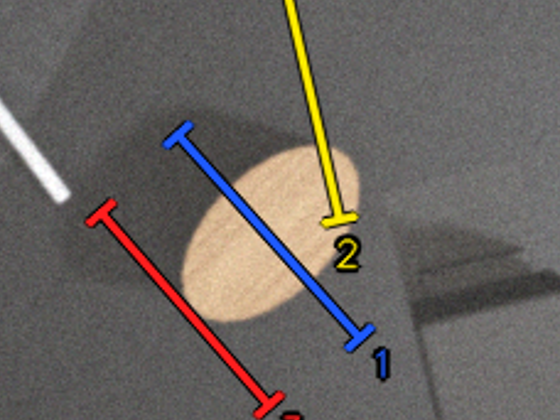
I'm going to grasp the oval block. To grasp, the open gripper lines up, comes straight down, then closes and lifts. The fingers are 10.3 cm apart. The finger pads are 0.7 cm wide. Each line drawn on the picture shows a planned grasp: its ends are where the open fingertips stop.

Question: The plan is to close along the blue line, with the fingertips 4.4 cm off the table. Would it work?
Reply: No.
